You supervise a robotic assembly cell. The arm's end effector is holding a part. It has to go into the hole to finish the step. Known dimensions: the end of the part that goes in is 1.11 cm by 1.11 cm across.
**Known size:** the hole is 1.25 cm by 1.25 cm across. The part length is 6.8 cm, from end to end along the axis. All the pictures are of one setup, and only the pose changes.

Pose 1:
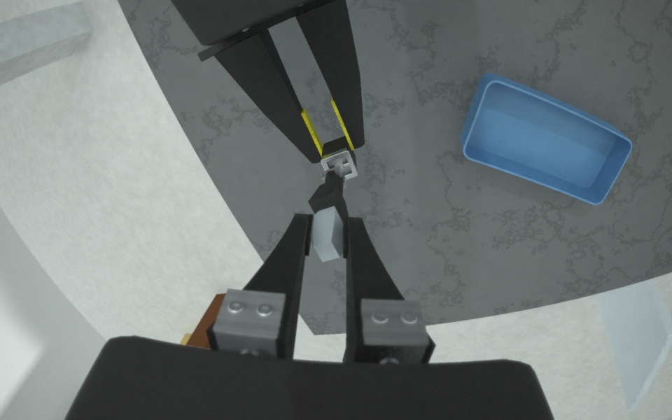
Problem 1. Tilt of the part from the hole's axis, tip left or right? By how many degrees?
right, 2°
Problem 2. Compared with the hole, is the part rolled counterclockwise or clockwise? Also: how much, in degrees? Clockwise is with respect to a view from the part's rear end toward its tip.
counterclockwise, 1°
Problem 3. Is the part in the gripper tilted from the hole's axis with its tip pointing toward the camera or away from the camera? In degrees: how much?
toward, 6°
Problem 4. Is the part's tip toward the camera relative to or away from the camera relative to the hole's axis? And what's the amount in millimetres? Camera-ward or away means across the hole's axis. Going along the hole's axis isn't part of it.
0 mm
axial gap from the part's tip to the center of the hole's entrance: 12 mm

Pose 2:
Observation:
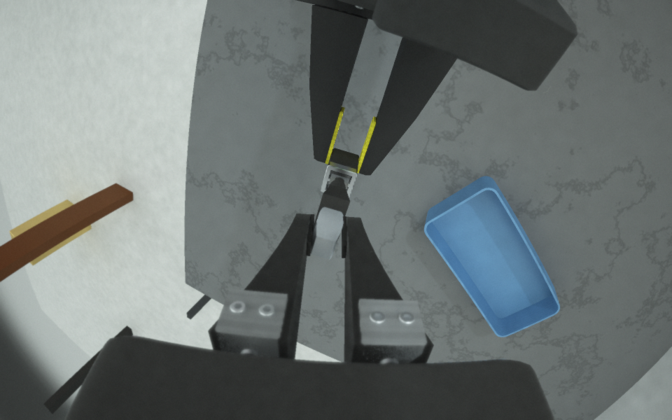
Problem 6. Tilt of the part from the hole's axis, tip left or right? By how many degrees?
0°
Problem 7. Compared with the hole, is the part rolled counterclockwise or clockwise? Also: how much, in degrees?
0°
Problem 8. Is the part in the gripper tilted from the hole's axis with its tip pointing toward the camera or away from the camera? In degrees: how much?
0°
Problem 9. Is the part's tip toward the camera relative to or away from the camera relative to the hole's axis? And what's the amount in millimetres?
away, 1 mm
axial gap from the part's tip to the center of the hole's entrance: 0 mm

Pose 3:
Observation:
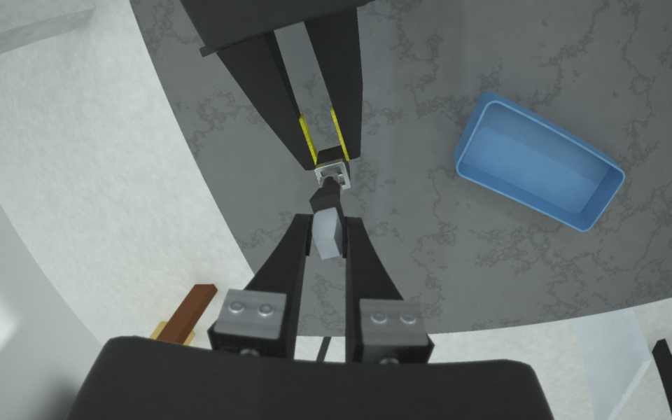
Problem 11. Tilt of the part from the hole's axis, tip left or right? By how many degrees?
0°
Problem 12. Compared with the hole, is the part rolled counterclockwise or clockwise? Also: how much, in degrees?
0°
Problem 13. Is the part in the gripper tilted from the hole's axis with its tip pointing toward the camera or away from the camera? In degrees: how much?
0°
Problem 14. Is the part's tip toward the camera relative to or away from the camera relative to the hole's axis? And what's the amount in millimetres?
0 mm
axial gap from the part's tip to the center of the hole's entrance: 7 mm

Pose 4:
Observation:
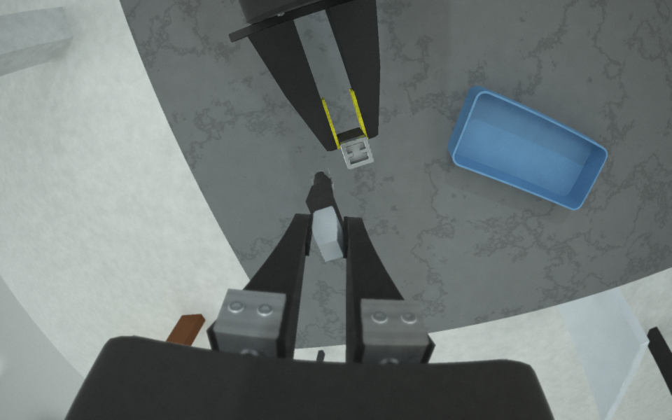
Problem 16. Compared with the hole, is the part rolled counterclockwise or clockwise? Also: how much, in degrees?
counterclockwise, 1°
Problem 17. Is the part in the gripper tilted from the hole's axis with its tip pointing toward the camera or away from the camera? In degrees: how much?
toward, 9°
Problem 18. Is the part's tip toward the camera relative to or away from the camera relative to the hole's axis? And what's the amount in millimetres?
away, 1 mm
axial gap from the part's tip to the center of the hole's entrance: 24 mm

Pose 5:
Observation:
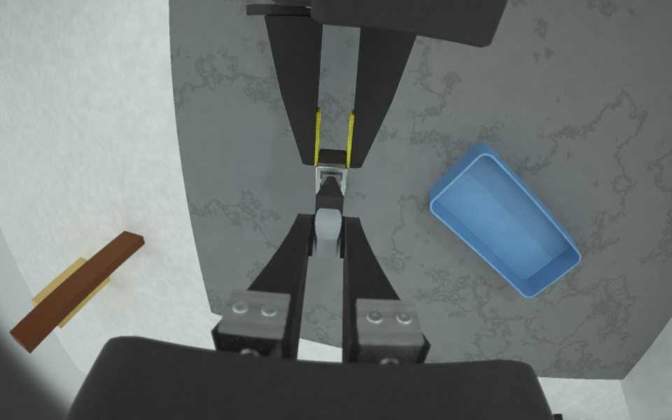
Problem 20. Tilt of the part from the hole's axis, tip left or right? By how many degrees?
0°
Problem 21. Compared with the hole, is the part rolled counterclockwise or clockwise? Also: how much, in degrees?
0°
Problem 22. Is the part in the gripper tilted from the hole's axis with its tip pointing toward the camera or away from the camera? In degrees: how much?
0°
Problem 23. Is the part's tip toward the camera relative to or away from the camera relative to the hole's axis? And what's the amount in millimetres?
0 mm
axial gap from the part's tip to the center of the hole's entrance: 1 mm
